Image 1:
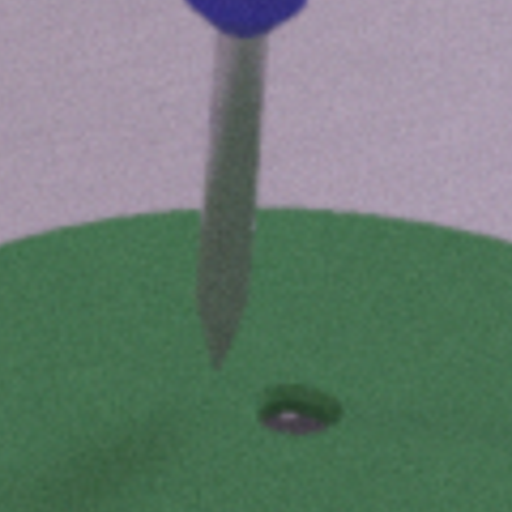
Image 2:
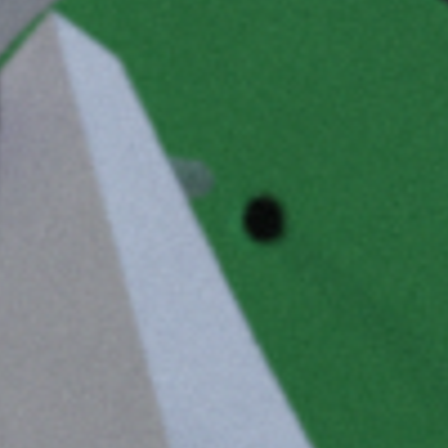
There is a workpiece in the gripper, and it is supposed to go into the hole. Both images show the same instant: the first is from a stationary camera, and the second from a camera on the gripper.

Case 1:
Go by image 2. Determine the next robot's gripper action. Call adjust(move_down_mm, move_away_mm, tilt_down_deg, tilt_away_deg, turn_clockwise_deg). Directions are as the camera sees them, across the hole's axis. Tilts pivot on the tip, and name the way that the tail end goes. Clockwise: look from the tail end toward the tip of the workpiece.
adjust(3.8, -4.1, 0, 0, 0)
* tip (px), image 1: (216, 368)
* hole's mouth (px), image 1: (294, 409)
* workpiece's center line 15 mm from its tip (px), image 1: (231, 175)
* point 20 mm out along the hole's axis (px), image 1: (316, 151)
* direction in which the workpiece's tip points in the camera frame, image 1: [-0.02, 0.82, 0.57]
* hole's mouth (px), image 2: (259, 220)
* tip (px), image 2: (213, 180)
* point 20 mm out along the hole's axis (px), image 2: (186, 219)
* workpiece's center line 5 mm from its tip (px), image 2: (195, 179)
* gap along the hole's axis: 2 mm
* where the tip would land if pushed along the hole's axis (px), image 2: (221, 181)
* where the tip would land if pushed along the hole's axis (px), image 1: (214, 396)

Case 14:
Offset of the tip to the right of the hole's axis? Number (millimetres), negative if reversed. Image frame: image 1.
-6

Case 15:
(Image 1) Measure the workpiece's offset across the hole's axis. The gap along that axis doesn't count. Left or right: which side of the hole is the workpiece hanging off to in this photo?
left
